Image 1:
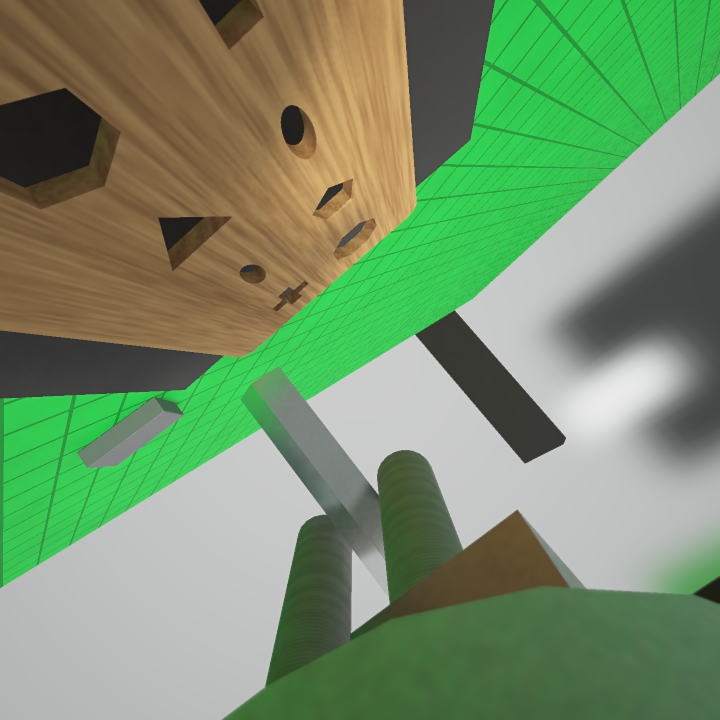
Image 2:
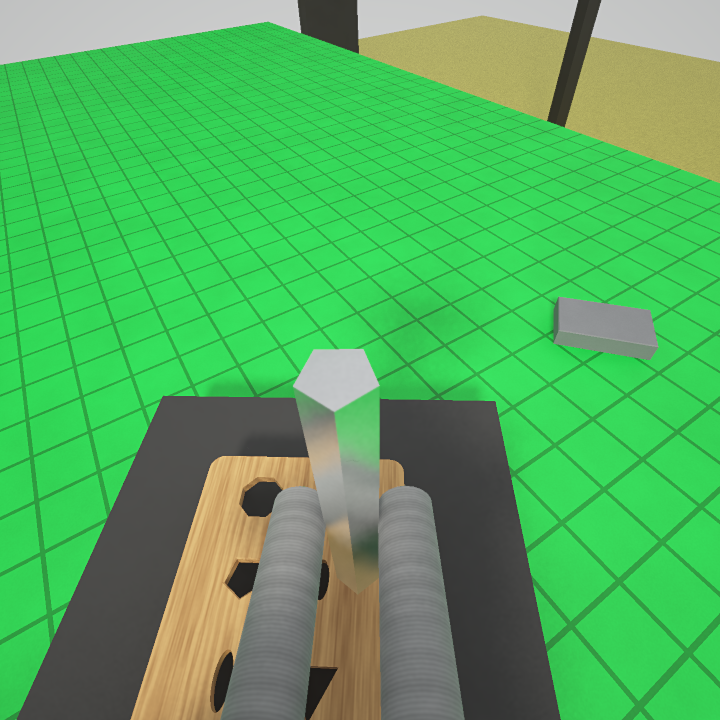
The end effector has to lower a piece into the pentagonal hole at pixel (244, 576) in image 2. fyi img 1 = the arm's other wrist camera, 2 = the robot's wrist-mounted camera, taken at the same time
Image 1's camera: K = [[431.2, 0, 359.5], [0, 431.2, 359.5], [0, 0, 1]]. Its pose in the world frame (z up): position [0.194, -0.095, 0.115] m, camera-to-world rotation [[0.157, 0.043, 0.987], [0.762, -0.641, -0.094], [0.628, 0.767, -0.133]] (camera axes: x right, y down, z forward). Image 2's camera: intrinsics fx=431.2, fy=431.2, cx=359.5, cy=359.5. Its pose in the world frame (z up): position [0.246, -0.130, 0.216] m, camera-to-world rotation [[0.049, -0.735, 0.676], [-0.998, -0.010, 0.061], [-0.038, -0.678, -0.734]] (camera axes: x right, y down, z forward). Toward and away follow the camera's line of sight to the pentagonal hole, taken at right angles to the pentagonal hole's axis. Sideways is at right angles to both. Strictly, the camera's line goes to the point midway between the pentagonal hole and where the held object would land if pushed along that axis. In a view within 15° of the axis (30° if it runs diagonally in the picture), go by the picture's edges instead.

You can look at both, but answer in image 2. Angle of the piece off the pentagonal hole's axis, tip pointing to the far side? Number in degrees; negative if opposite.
0
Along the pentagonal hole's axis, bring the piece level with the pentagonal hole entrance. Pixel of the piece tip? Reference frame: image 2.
(360,592)
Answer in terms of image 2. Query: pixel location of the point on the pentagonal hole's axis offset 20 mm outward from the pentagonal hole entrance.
(227,553)
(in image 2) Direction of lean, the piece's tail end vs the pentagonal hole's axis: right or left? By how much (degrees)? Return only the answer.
0°
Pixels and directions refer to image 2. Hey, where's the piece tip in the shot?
(358,570)
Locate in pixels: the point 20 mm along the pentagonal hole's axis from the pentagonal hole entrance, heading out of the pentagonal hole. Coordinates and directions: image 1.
(392,268)
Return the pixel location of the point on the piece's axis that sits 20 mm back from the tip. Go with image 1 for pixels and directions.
(319,457)
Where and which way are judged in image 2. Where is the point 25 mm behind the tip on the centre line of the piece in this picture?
(354,535)
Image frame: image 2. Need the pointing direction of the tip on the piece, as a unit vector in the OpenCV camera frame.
[0.03, 0.68, 0.74]
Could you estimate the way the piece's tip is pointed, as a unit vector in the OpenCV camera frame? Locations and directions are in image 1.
[-0.62, -0.77, 0.13]
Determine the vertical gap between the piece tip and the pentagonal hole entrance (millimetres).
21.3
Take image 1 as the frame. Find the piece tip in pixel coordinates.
(262,382)
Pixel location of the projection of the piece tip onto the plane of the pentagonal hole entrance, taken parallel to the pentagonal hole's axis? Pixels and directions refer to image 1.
(205,308)
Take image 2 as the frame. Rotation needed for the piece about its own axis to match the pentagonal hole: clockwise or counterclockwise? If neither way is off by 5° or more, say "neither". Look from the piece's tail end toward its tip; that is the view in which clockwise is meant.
neither
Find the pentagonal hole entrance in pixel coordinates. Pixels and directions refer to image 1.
(335,201)
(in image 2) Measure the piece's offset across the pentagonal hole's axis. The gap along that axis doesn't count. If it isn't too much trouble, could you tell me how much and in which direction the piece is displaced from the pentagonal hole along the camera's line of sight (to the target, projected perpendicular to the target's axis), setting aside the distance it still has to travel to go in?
23.3 mm toward the camera
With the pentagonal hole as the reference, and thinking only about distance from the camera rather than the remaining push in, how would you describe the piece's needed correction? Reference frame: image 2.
Further from the camera
